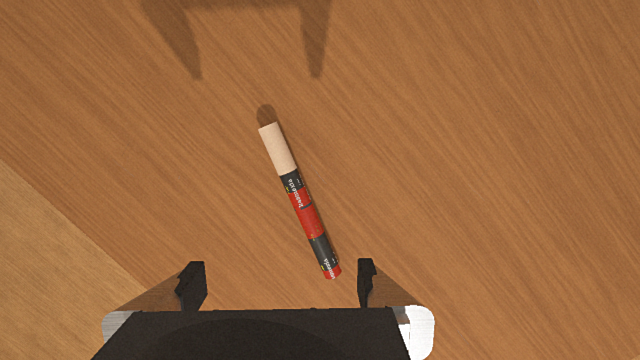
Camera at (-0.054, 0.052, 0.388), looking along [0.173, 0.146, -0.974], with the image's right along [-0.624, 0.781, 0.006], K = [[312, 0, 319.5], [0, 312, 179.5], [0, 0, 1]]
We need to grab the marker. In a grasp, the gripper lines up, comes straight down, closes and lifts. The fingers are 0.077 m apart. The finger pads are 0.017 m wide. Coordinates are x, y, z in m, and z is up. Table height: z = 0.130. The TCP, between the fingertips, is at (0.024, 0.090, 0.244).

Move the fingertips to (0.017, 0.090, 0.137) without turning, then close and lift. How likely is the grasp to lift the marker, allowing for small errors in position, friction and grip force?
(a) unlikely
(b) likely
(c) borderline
c

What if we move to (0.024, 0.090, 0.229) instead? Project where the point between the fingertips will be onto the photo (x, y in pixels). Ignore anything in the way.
(284, 262)

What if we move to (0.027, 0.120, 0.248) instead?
(324, 317)
